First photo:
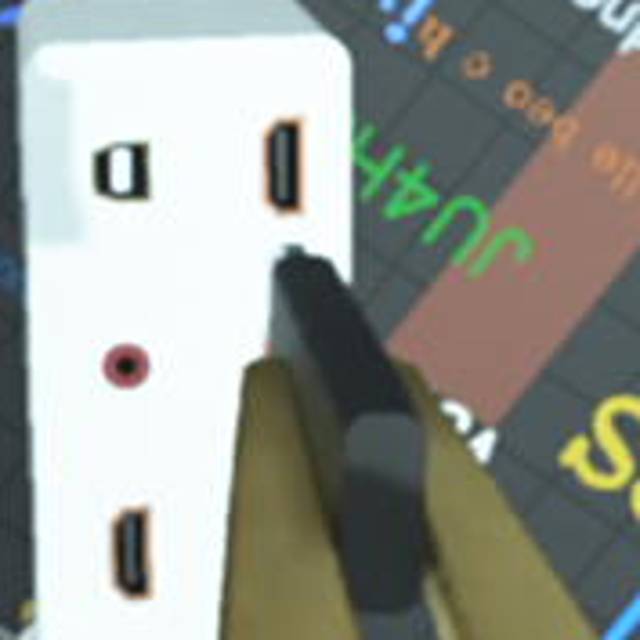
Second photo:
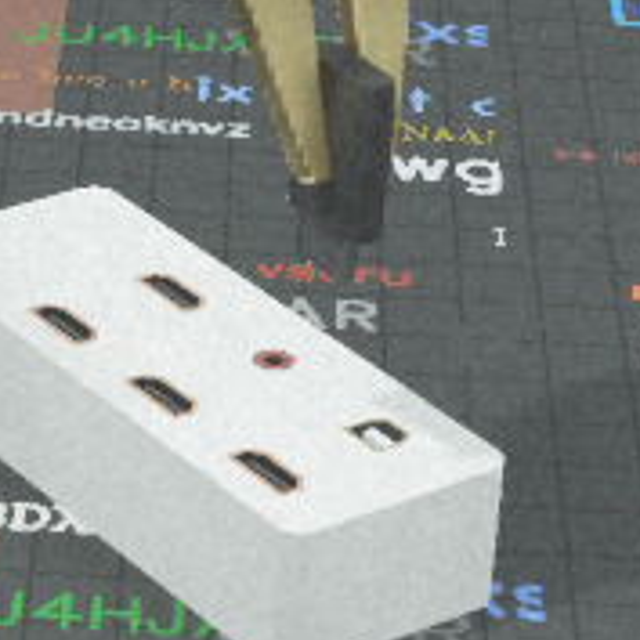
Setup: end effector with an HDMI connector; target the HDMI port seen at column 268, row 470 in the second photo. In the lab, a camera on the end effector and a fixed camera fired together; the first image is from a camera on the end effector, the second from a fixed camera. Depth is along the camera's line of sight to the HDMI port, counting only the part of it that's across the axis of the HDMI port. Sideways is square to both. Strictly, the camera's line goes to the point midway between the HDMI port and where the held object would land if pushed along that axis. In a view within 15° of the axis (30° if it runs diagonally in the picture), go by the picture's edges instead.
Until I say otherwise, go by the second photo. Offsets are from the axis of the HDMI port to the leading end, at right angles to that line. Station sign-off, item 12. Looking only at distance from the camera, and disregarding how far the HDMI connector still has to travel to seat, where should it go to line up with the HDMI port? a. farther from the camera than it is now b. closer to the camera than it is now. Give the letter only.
b

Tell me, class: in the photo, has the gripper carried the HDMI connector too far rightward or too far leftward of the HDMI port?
It has carried it too far rightward.

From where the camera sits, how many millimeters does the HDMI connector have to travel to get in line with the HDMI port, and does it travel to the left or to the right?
7.9 mm, to the left

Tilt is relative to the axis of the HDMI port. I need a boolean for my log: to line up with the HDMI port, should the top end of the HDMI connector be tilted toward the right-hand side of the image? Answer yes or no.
no

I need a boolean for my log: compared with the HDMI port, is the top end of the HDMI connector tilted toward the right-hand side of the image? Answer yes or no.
yes

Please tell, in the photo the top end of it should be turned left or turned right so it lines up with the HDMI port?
left
